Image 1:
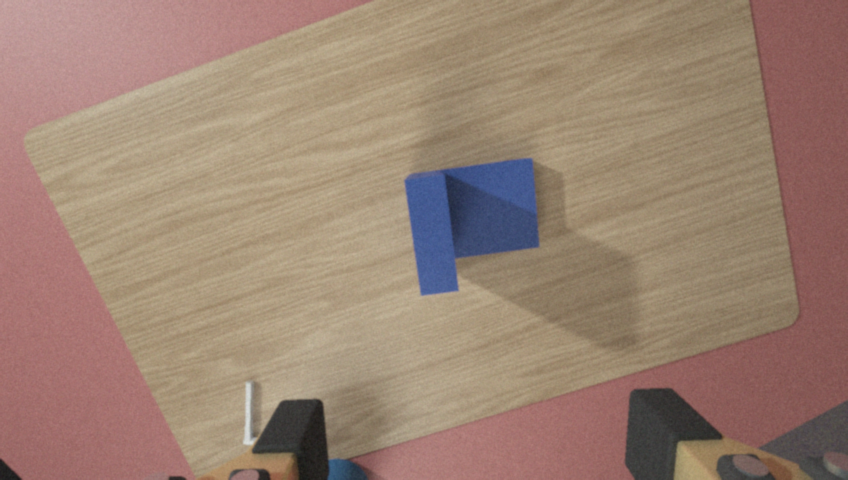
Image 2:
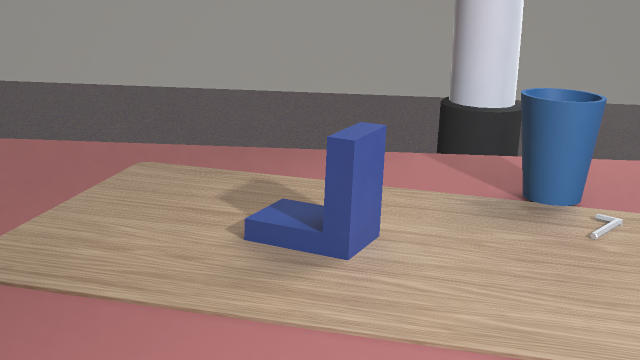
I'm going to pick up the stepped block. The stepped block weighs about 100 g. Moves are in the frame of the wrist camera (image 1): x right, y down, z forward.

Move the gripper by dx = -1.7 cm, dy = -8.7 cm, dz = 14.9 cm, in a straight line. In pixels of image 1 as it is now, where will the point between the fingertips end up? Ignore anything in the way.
[416, 169]

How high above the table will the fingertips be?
0.6 cm

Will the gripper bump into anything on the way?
Yes.

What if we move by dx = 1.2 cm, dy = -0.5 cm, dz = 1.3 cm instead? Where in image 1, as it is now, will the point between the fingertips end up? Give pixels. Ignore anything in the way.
[516, 387]

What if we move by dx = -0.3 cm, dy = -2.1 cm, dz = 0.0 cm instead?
[463, 339]

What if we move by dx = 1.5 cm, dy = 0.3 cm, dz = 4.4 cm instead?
[502, 380]

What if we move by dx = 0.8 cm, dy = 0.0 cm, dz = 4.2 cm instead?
[482, 372]

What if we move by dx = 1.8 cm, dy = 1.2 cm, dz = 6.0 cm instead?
[503, 387]

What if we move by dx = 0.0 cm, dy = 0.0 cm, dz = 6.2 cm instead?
[455, 355]

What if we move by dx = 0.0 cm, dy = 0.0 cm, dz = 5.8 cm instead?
[456, 358]
